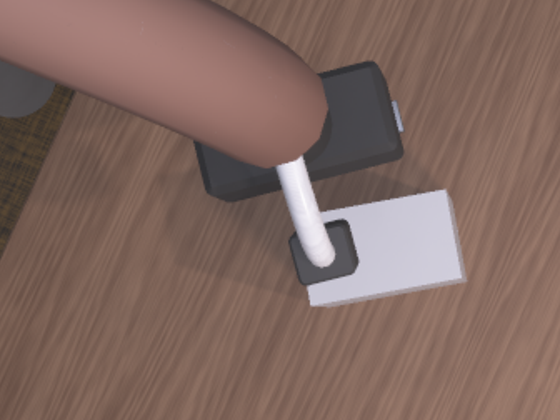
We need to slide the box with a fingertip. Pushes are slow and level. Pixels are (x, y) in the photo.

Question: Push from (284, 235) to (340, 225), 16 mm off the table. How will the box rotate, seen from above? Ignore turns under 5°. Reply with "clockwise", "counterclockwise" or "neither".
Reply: clockwise
